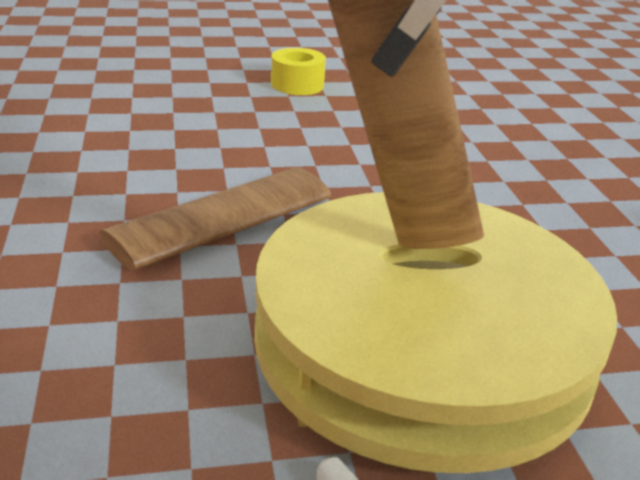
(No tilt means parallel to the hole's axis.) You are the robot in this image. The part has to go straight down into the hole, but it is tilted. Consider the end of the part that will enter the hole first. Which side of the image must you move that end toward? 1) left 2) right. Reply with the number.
1
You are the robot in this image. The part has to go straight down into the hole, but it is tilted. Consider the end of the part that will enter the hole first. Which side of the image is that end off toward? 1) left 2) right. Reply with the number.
2
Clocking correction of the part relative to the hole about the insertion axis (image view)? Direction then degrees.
CCW 22 deg
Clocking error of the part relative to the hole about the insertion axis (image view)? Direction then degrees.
CW 22 deg
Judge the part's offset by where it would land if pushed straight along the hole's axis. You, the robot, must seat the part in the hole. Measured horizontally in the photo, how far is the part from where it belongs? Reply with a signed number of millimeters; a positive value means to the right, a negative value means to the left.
+2 mm
